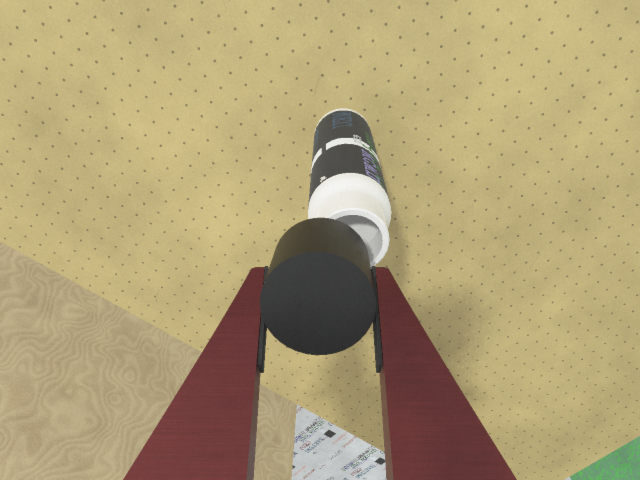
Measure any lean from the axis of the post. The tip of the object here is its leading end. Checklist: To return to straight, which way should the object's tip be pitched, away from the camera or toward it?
The tip should be pitched 9° toward the camera.
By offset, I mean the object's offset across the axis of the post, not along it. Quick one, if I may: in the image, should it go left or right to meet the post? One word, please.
right
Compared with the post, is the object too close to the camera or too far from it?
Too far
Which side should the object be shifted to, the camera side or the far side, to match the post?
The camera side, 2 mm.
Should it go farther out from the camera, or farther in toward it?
Farther in toward the camera, 2 mm.
